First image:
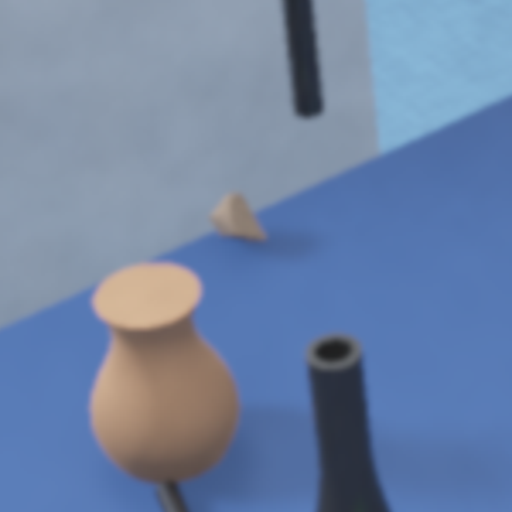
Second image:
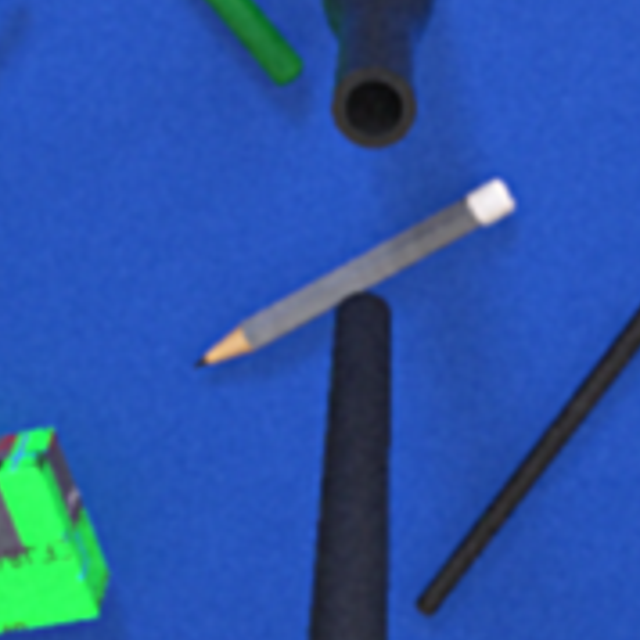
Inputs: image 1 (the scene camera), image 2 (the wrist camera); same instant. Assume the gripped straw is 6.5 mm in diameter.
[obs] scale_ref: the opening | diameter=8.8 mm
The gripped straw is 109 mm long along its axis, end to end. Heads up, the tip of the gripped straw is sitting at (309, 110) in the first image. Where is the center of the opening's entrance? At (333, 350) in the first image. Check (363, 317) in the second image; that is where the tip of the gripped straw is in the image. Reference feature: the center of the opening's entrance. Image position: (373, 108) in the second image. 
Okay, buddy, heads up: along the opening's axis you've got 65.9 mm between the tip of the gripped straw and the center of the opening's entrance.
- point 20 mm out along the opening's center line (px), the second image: (371, 158)
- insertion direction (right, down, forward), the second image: [0.01, -0.52, 0.85]
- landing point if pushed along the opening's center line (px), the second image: (372, 113)
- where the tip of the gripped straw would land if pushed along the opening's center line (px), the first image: (336, 352)

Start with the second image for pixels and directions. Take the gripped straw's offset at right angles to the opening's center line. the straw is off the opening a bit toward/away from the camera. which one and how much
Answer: away, 0.9 mm

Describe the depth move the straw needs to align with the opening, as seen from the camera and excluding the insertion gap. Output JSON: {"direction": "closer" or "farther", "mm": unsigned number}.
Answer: {"direction": "closer", "mm": 0.9}
